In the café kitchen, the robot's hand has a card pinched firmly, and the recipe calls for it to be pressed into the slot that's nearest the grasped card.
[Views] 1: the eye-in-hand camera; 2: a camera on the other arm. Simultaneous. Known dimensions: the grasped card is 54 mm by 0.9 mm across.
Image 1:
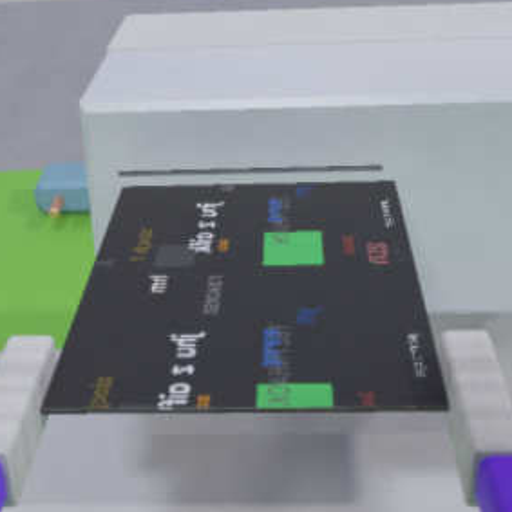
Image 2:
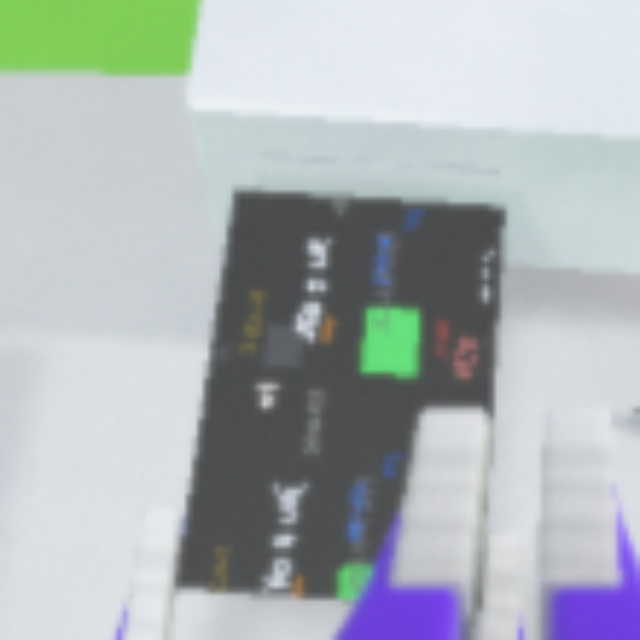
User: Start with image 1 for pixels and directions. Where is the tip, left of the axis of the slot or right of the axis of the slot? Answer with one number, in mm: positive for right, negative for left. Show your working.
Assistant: Tip at (257, 185), slot at (249, 171)
Gap along the axis ≈ 8.7 mm
Pushed straight in, it lands at (258, 170)
Its miss has a component of 9.0 px right
Scale that way ≈ 4.87 px/mm
Offset = 9.0 / 4.87 = 1.8 mm
Answer: 1.8
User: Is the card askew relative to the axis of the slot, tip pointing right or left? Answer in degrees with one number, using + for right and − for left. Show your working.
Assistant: Tip at (257, 185)
50 mm back along its center line: (250, 293)
If it were straight, that would be at (250, 293)
The difference has a component of 0.0 px right
At about 6.27 px/mm, that's 0.0 / 6.27 = 0.0 mm
Its back end leans asin(0.0 / 50) = 0° that way
Answer: 0
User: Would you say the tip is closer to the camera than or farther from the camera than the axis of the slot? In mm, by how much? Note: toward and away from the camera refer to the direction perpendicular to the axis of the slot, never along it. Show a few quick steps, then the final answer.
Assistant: Image 1: tip at (257, 185), slot at (249, 171)
Image 2: tip at (369, 198), slot at (364, 162)
Let g be the gap along the axis, d the offset away from image 1's camera, and s the offset to the right in image 1
s ≈ 1.8 mm
In image 1 it looks 2.6 mm out along the axis: 0.33 g + 0.94 d - 0.01 s = 2.6
In image 2 it looks 6.7 mm out along the axis: 0.79 g + 0.61 d = 6.7
Solving: g = 8.7 mm, d = -0.3 mm
Answer: closer, 0.3 mm
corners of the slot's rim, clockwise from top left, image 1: (122, 171), (377, 165), (377, 171), (123, 176)
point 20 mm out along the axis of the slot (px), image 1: (246, 206)
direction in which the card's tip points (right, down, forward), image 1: [0.06, -0.52, 0.85]
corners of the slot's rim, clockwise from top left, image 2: (234, 151), (494, 168), (494, 172), (234, 156)
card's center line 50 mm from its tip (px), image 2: (346, 419)
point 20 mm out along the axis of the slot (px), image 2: (355, 244)
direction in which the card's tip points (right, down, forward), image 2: [0.06, -0.90, 0.42]
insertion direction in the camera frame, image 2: [0.06, -0.90, 0.42]
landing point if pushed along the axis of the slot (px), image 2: (373, 162)
